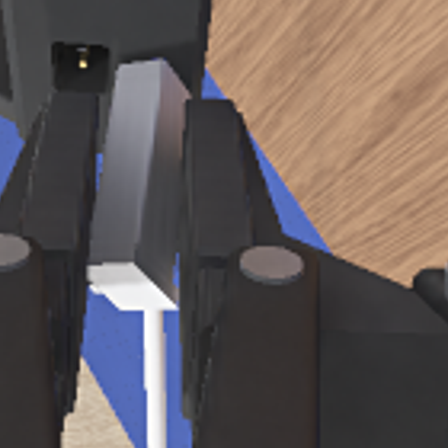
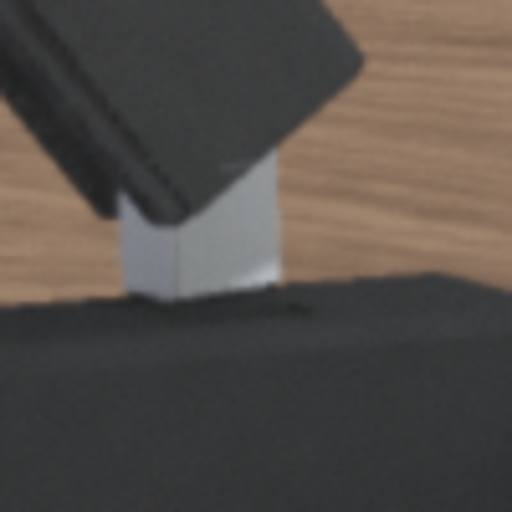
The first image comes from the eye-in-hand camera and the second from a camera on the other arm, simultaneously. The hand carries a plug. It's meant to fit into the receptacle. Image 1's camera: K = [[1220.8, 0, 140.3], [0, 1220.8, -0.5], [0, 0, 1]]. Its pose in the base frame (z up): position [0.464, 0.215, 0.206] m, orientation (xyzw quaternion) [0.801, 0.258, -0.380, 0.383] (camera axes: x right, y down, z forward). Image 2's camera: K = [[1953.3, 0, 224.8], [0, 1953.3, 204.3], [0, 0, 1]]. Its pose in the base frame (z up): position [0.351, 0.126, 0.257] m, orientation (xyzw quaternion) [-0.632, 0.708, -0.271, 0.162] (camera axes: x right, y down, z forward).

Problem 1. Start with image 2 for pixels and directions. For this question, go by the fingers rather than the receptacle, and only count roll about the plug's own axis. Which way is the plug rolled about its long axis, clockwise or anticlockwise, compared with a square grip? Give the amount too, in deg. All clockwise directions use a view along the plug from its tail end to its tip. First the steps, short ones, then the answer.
Across its tip, its midline runs from (146, 297) to (253, 279)
Square in the fingers, that would run from (132, 293) to (268, 284)
So it's rolled about 25° anticlockwise
=> anticlockwise, 25°

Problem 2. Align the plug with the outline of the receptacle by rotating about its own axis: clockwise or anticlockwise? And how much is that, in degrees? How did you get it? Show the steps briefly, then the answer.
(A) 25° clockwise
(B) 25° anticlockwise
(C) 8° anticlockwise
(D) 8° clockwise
Across its tip, its midline runs from (146, 297) to (253, 279)
Matched to the receptacle, that would run from (132, 293) to (268, 284)
So it's rolled about 25° anticlockwise
=> A

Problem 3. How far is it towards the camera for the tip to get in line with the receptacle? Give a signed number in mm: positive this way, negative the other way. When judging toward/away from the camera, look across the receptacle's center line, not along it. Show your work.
Image 2: tip at (201, 288), receptacle at (228, 313)
Image 1: tip at (157, 82), receptacle at (81, 69)
Let g be the gap along the axis, d the offset away from image 2's camera, and s the offset to the right in image 2
s ≈ -1.6 mm
In image 2 it looks 1.6 mm out along the axis: 0.99 g + 0.14 d = 1.6
In image 1 it looks 8.2 mm across the axis (right is positive): 0.98 d - 0.19 s = 8.2
Solving: g = 0.5 mm, d = 8.1 mm
=> 8.1

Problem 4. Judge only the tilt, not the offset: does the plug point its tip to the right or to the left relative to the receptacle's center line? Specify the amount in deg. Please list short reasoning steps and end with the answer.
Tip at (201, 288)
10 mm back along its center line: (198, 131)
If it were straight, that would be at (194, 131)
The difference has a component of 3.4 px to the right
At about 15.88 px/mm, that's 3.4 / 15.88 = 0.2 mm
Its tail end leans asin(0.2 / 10) = 1° that way, so its tip points to the left
=> left, 1°

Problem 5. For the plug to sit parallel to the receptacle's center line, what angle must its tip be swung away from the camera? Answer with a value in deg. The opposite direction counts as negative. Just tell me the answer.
-3
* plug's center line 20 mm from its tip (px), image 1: (131, 257)
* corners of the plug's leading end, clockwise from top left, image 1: (116, 62), (164, 56), (197, 101), (151, 107)
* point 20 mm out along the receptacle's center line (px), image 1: (58, 243)
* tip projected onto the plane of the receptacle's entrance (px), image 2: (201, 296)
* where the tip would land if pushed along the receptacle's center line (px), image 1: (158, 78)

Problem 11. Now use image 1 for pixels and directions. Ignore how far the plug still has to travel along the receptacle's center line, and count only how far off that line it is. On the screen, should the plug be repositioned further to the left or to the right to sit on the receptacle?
It should be repositioned further to the left.

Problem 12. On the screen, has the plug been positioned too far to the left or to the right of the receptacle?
It has been positioned too far to the right.
